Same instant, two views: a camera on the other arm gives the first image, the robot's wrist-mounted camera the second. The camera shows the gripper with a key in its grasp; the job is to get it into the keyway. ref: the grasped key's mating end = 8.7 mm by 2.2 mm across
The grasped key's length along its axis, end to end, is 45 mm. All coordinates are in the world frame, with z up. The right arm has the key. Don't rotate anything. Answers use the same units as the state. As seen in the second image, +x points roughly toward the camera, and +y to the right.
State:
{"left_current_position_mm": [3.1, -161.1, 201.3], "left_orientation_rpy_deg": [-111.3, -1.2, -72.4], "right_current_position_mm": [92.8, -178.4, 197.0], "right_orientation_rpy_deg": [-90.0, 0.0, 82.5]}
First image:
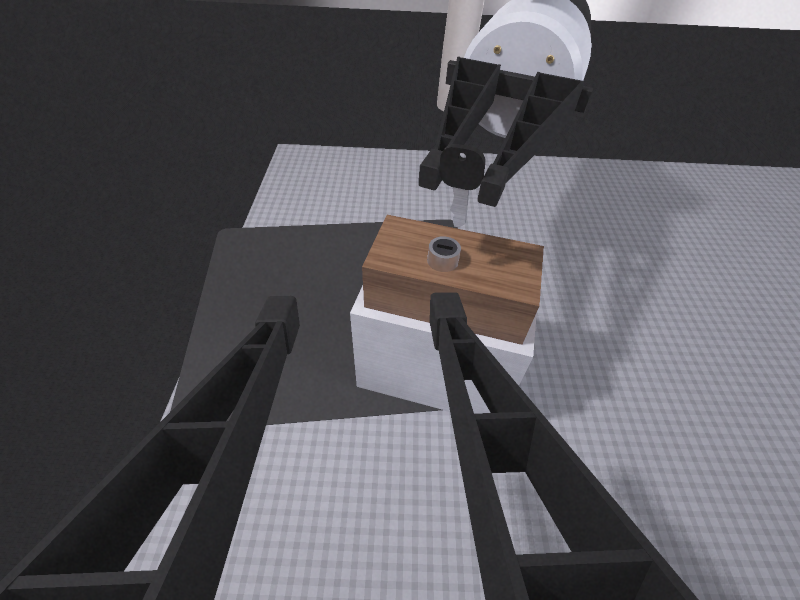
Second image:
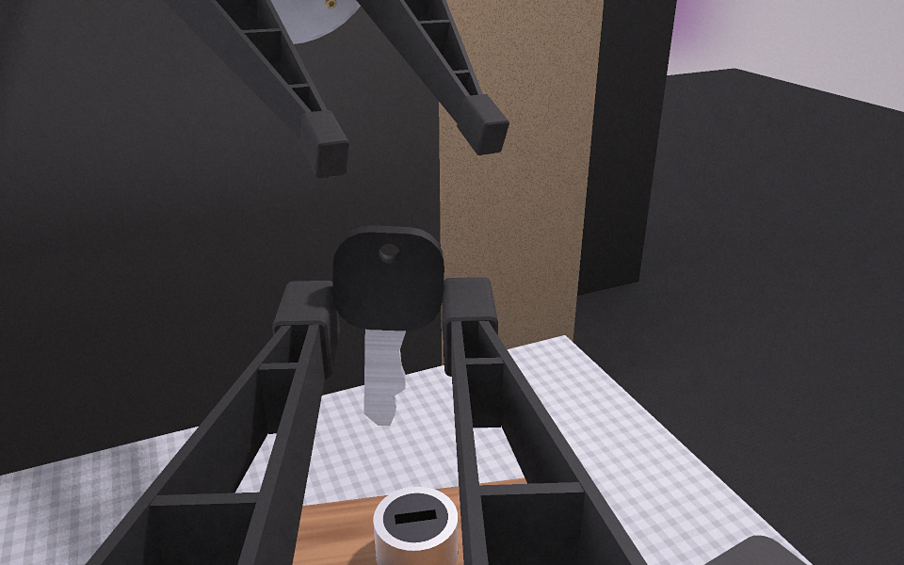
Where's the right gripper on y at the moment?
-178.4 mm
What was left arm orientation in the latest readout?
[-111.3, -1.2, -72.4]
